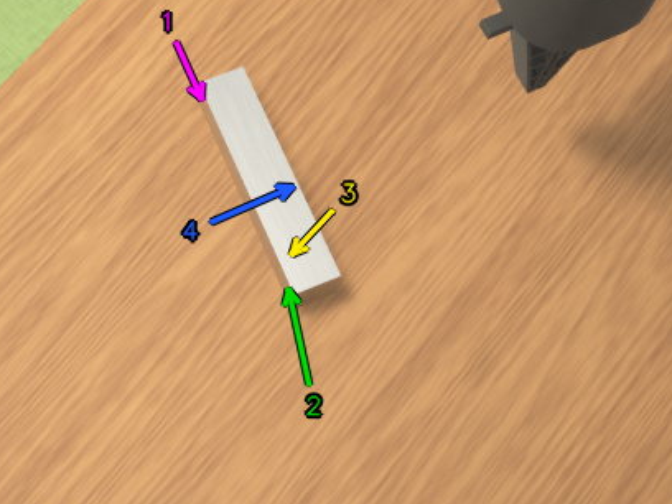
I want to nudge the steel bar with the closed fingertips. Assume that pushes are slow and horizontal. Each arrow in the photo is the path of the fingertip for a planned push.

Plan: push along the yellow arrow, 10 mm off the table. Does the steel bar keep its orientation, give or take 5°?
No.
